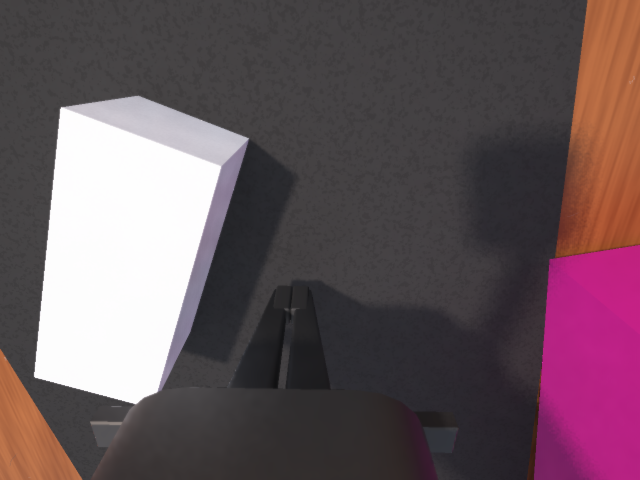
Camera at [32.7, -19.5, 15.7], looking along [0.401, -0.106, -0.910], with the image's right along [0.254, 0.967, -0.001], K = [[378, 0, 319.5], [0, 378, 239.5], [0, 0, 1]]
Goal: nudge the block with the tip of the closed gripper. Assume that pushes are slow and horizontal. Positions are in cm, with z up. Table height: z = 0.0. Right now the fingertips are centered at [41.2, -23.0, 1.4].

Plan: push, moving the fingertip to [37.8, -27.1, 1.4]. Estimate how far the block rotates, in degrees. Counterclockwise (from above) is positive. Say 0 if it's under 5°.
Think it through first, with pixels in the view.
The push goes from [293, 292] to [176, 247].
In the view, it goes mostly left.
The center of mass is at [145, 253]. Projected to the push's height, it's at [155, 242].
The push's line passes through the center of mass.
Pushing left, through the center of mass, slides it with almost no turn.
Answer: 0

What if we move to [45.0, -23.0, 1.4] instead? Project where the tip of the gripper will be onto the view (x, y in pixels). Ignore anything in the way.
[315, 357]
